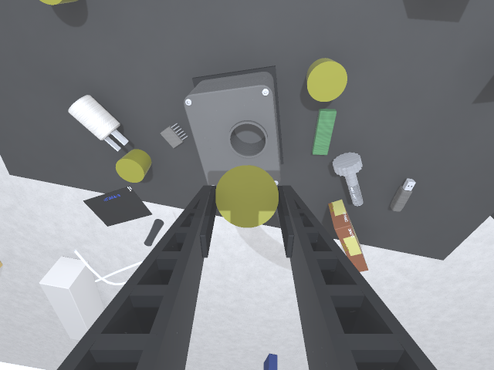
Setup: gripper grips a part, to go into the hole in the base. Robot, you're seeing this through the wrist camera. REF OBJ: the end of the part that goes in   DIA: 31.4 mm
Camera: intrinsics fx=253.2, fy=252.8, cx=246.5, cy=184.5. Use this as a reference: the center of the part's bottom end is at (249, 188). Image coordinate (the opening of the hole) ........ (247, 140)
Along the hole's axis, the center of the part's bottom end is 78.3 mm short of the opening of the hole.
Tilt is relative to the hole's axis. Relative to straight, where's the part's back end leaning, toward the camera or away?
It's leaning toward the camera.
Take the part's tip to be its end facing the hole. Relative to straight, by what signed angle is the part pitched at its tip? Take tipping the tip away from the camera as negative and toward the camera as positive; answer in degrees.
-27°
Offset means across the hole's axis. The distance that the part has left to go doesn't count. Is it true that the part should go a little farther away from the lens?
Yes
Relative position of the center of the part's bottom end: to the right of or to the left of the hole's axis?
right
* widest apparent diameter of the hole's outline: 36 px
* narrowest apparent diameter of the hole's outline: 32 px
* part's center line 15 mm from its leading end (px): (248, 193)
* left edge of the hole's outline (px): (230, 137)
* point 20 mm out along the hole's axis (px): (245, 151)
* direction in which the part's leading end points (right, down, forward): [0.08, -0.15, 0.99]
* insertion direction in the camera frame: [0.10, -0.59, 0.80]
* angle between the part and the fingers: 21 degrees
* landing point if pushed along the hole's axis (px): (257, 134)
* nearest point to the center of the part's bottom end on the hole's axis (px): (236, 195)
